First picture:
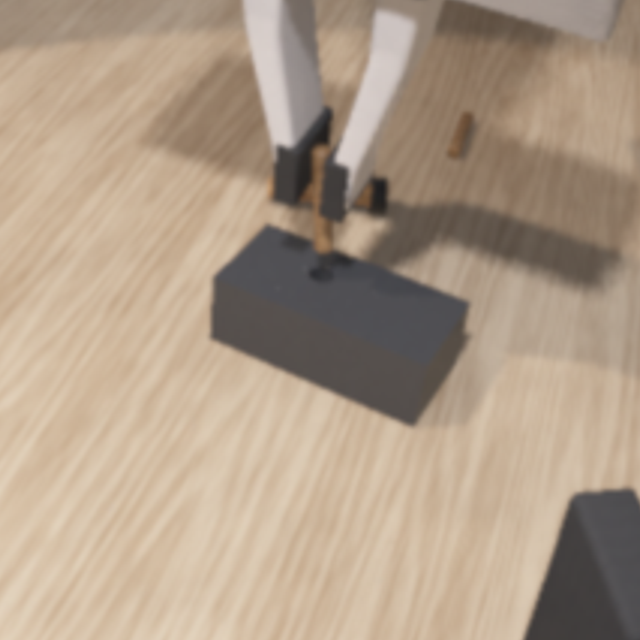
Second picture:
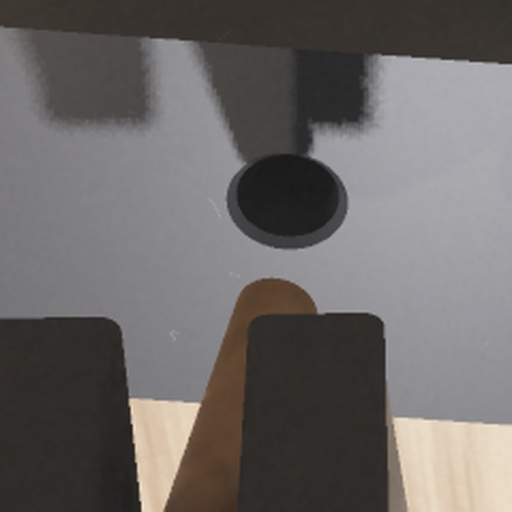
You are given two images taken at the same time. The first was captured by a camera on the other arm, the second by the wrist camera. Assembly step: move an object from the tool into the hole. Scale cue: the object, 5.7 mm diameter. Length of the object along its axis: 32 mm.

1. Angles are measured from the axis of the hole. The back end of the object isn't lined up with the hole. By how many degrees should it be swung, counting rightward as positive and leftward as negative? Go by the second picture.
+8°
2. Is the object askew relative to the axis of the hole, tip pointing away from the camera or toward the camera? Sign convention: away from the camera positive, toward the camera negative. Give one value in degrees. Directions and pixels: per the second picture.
3
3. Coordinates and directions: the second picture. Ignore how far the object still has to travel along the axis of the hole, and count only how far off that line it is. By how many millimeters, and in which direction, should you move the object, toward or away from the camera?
1 mm toward the camera
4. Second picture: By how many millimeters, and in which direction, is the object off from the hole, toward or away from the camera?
1 mm away from the camera
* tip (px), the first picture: (323, 248)
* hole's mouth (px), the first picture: (322, 273)
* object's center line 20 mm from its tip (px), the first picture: (322, 188)
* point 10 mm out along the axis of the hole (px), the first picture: (325, 246)
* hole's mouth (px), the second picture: (287, 201)
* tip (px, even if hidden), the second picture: (278, 306)
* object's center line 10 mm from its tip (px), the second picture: (247, 405)
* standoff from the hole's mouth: 10 mm
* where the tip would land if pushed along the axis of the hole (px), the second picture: (287, 214)
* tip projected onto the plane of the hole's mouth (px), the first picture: (320, 275)
